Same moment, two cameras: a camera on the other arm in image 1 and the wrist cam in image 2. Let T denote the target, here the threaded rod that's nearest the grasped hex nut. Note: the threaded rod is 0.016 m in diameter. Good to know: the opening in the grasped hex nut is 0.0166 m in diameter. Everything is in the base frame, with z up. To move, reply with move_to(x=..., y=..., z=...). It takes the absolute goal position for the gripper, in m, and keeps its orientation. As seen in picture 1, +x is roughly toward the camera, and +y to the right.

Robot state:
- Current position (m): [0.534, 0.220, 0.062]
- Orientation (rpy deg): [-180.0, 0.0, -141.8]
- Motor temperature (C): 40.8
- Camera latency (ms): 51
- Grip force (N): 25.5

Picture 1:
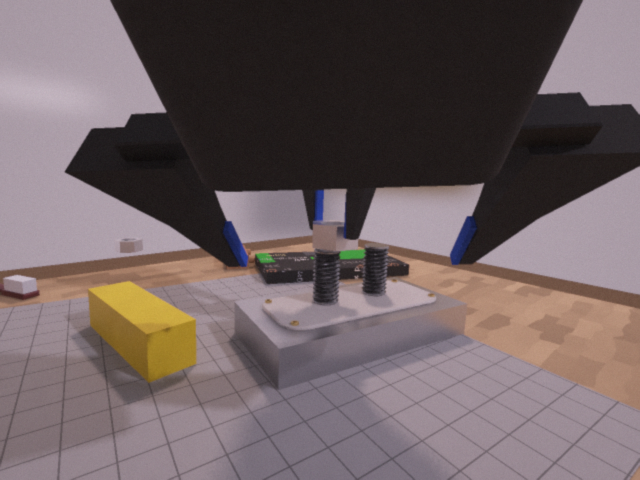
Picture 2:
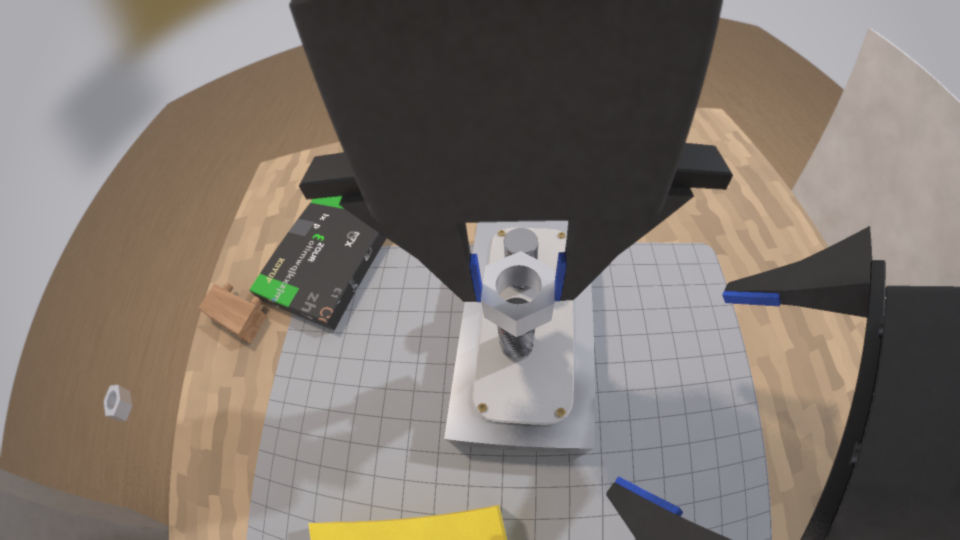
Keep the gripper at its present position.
move_to(x=0.534, y=0.220, z=0.062)

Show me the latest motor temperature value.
40.8 C
